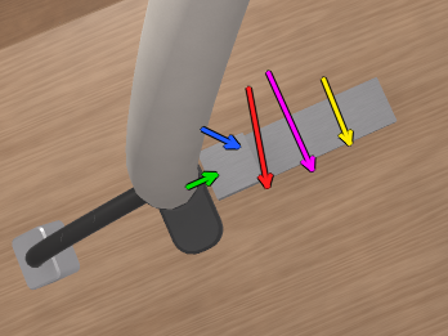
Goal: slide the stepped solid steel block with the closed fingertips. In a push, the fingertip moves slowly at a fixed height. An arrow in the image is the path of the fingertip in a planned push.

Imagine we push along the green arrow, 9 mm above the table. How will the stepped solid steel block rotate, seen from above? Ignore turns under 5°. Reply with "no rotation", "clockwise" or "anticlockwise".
no rotation

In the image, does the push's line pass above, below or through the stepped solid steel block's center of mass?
Through it

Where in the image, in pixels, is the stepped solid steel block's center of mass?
(274, 148)
